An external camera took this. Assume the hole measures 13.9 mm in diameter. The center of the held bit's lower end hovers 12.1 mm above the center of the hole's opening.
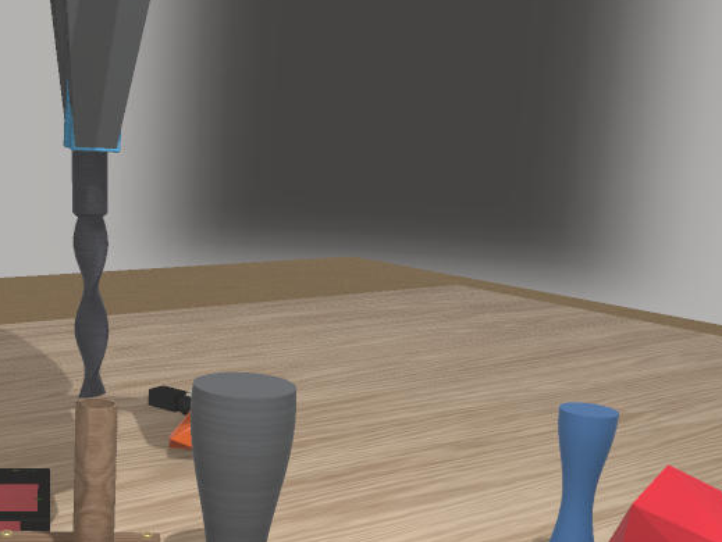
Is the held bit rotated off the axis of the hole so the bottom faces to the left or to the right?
Right
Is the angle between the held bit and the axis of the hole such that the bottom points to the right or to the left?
Right
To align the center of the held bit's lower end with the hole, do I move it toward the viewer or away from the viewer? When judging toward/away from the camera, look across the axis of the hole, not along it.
Away
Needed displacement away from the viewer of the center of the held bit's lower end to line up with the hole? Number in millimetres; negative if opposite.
32
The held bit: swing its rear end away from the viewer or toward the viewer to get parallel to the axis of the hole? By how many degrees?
0°
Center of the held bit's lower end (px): (92,394)
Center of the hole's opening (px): (96,403)
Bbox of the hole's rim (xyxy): [79, 398, 114, 408]
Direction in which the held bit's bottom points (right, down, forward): [0.00, 0.98, 0.21]
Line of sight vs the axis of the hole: 74°
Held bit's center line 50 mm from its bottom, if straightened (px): (95,256)
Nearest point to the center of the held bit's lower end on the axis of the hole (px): (97,373)
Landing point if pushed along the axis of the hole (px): (91,427)
